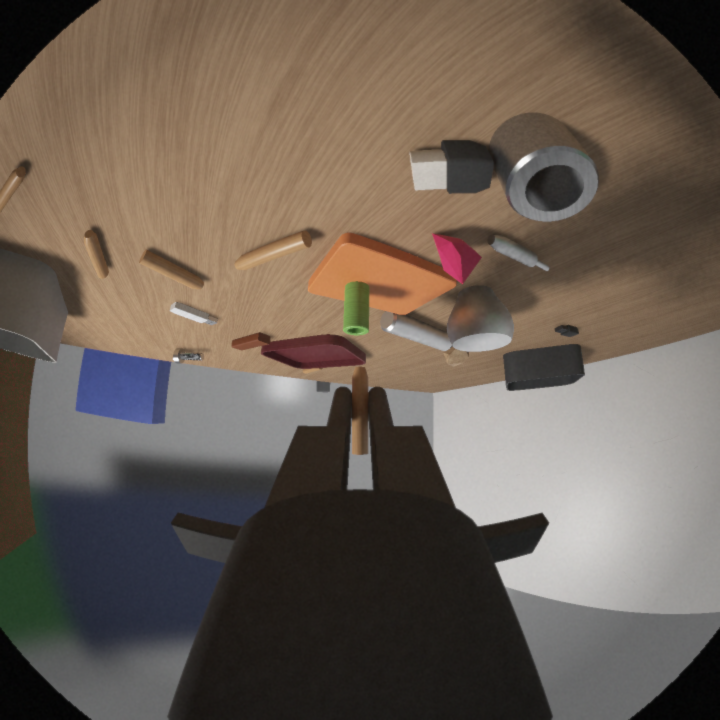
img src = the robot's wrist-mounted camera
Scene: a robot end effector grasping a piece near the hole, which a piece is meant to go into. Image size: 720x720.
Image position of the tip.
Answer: [360, 367]

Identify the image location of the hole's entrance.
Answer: [356, 331]

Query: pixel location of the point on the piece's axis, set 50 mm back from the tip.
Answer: [360, 447]

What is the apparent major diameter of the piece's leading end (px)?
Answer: 10 px

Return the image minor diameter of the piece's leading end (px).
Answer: 2 px

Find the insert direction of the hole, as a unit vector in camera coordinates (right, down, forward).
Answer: [0.02, -0.97, 0.23]

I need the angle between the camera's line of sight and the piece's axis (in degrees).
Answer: 80°

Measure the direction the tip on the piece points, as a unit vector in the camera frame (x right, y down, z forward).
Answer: [0.00, -0.98, 0.18]

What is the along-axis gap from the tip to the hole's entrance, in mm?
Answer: 23.0 mm

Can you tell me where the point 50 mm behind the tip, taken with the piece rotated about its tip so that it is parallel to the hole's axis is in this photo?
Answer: [358, 448]

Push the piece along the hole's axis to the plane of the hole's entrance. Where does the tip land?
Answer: [360, 332]

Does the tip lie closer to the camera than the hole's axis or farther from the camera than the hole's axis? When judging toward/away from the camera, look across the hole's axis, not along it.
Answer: Farther

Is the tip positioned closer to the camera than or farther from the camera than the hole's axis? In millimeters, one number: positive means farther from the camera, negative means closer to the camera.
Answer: 3.1
